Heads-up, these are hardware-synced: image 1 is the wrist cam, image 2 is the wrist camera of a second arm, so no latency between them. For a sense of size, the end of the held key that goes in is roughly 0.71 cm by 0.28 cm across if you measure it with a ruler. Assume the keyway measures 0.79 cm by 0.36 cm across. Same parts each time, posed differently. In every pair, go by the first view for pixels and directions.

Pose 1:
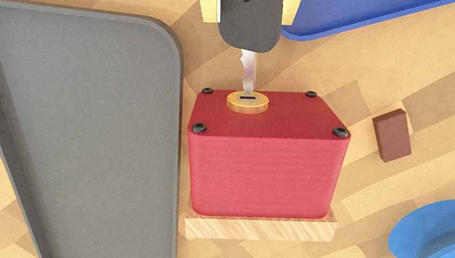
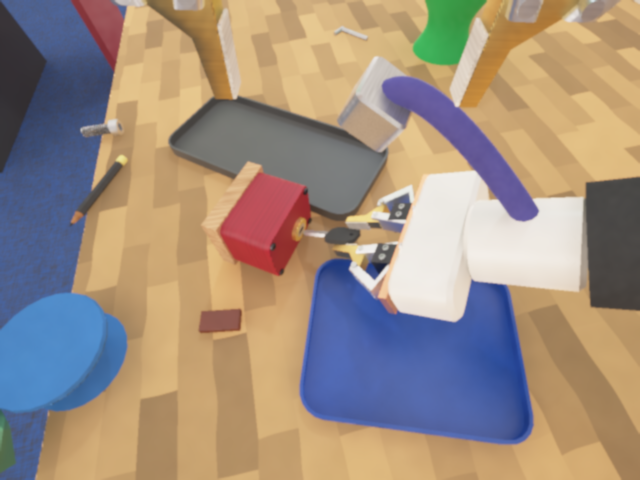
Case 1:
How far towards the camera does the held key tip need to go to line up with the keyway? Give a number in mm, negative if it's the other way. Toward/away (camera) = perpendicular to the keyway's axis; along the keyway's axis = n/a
1.7
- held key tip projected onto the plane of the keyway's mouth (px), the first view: (247,96)

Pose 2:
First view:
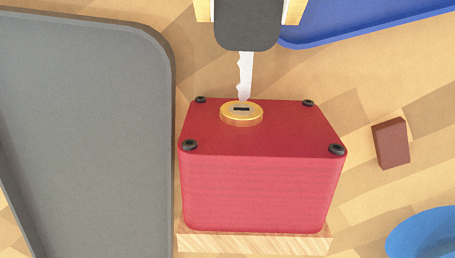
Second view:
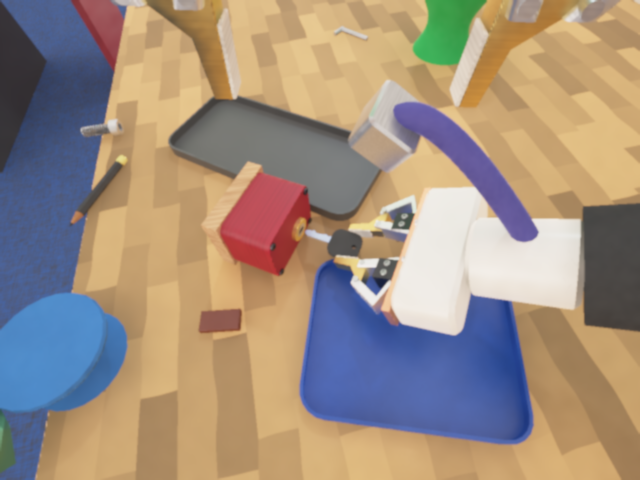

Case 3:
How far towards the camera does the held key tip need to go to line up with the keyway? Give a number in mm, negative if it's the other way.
0.0
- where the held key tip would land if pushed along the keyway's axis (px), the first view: (241,109)

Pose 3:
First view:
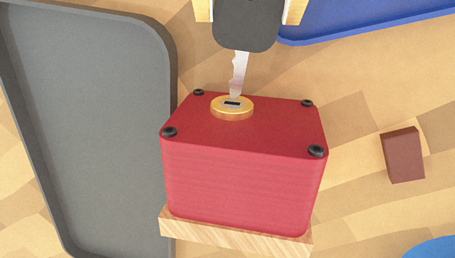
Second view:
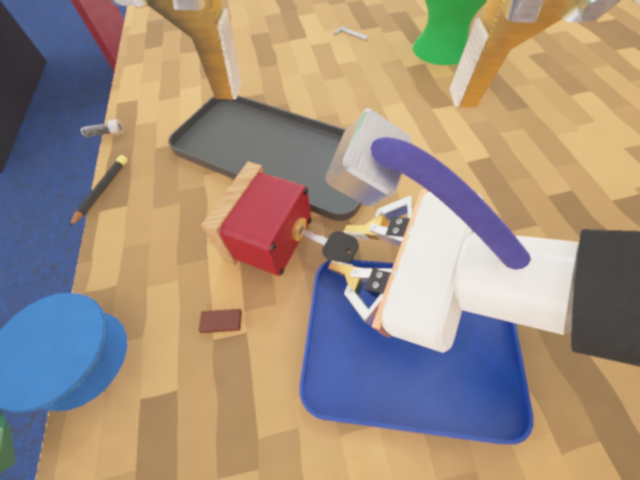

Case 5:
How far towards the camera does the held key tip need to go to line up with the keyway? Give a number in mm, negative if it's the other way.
2.2
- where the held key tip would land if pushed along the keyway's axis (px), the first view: (232,101)
